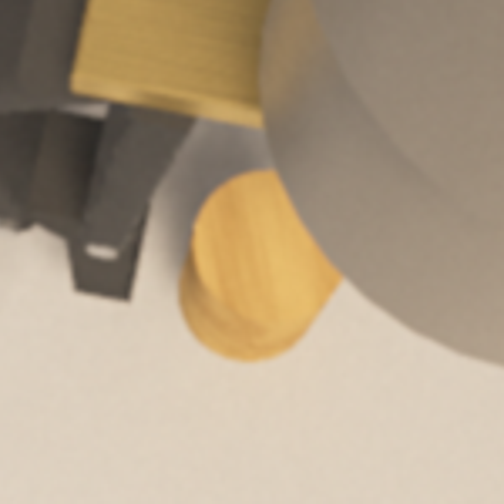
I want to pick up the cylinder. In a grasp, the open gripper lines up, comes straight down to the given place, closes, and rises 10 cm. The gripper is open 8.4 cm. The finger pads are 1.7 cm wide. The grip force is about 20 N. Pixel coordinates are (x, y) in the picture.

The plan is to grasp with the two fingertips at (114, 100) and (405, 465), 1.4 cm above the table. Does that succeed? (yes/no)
yes
